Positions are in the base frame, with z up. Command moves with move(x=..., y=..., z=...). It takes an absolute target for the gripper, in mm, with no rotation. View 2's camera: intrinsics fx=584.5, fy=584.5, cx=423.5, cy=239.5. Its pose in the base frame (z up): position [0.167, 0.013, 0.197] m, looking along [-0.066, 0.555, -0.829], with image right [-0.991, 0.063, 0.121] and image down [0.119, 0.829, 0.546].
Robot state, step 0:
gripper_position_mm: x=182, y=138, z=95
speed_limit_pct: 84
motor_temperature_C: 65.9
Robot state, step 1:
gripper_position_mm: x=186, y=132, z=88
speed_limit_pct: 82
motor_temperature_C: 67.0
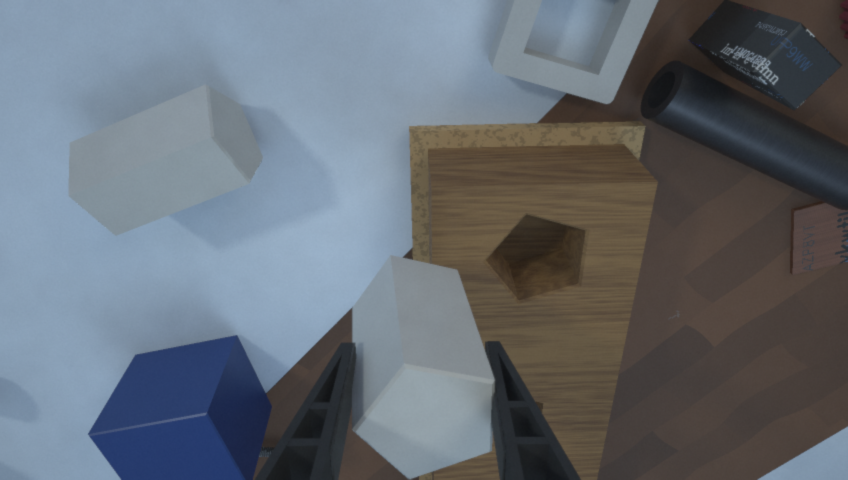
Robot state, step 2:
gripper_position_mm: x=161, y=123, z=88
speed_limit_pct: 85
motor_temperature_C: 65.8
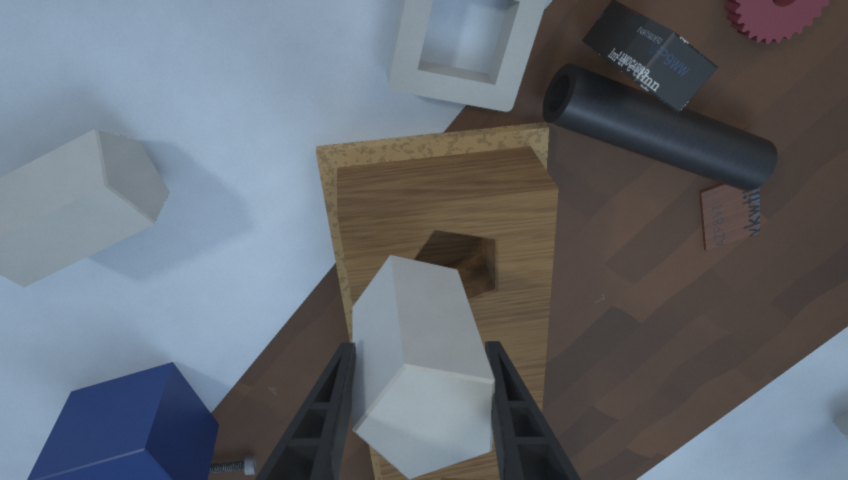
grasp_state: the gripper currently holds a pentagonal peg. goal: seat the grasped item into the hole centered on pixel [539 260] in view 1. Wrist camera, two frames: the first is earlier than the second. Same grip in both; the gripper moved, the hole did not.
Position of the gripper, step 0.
x=182, y=138, z=95

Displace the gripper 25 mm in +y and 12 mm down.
move(x=161, y=148, z=76)

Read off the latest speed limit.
85%
